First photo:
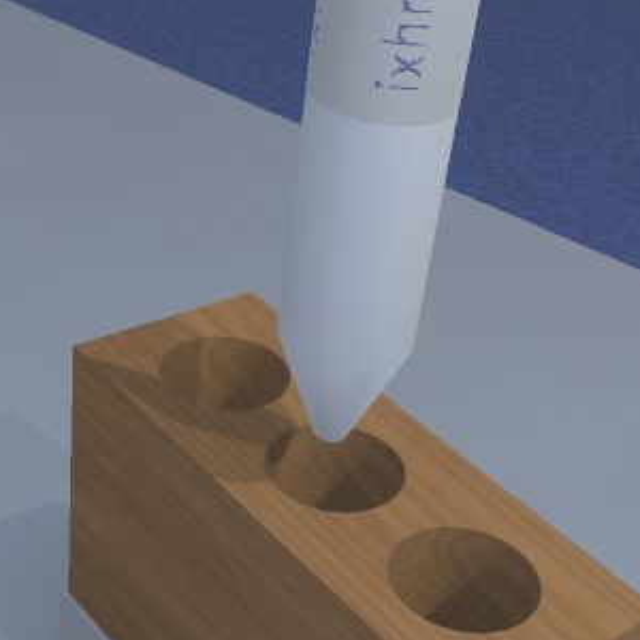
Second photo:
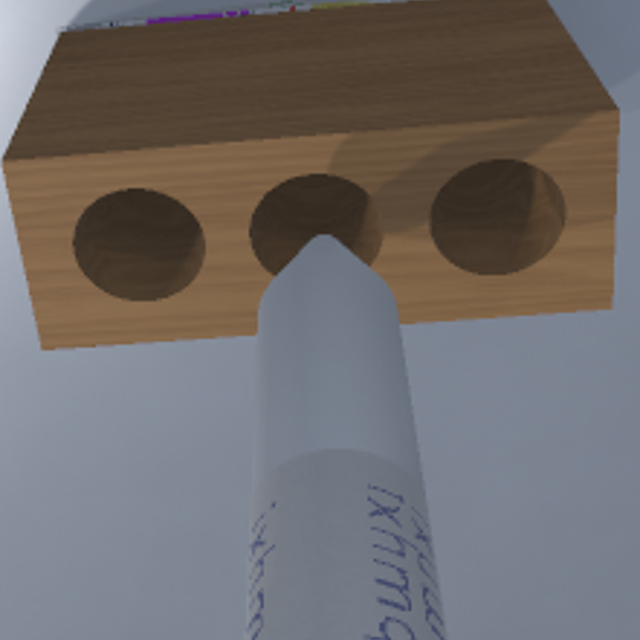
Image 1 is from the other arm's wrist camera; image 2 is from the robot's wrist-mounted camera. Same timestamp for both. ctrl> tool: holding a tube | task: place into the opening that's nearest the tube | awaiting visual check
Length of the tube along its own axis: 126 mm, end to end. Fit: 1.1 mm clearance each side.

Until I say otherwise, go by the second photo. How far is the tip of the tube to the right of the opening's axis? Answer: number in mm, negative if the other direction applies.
1.1
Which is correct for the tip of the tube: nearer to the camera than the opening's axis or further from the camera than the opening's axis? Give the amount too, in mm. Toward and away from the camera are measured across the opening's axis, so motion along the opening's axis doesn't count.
Nearer, 1.3 mm
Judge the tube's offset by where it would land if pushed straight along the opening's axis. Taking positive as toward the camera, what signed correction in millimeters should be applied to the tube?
-1.3 mm
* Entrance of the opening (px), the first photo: (334, 466)
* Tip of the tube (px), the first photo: (329, 432)
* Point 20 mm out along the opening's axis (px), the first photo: (348, 371)
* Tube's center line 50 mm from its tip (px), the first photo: (371, 169)
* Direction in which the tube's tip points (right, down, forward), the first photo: [-0.12, 0.82, 0.56]
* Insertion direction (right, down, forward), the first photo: [-0.11, 0.82, 0.56]
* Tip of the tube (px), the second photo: (323, 247)
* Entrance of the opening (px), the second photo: (316, 232)
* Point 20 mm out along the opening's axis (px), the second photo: (321, 296)
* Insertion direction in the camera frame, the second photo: [0.02, -0.41, 0.91]
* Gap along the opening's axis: 7.2 mm
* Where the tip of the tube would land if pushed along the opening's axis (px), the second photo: (322, 226)
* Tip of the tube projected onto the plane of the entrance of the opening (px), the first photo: (325, 465)
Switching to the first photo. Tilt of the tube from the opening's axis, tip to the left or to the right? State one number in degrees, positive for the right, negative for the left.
-1
